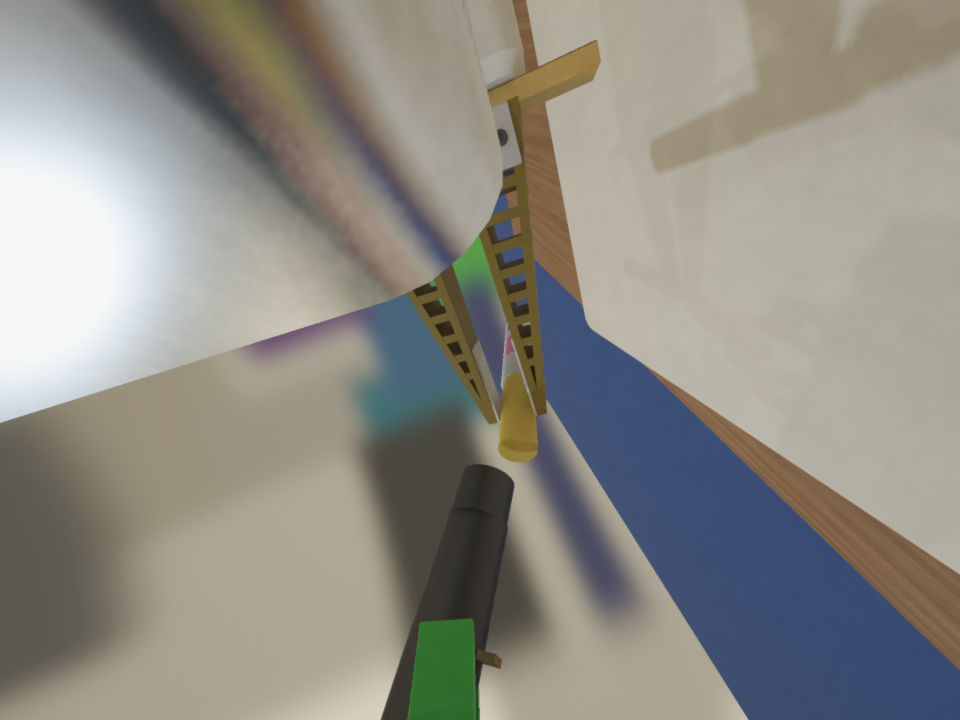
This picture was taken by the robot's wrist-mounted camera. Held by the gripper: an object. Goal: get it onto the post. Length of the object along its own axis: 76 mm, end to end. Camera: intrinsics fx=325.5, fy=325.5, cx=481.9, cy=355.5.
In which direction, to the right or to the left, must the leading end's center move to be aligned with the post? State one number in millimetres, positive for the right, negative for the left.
+11

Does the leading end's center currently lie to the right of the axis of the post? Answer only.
no

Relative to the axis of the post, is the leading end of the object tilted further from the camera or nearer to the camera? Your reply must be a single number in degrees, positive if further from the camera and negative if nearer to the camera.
-7

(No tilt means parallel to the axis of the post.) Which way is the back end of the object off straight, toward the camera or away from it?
Away from the camera, by 7°.

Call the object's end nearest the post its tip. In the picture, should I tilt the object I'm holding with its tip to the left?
Yes

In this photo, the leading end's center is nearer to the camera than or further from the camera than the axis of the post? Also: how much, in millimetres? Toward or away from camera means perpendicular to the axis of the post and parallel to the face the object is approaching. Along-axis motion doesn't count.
further, 5 mm
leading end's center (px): (488, 479)
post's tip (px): (517, 449)
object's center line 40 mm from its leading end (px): (457, 598)
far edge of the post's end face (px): (516, 462)
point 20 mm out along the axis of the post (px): (517, 492)
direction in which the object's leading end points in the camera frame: [0.25, -0.63, 0.74]
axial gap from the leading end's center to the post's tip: 12 mm
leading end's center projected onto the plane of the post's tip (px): (490, 455)
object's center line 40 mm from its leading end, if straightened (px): (476, 596)
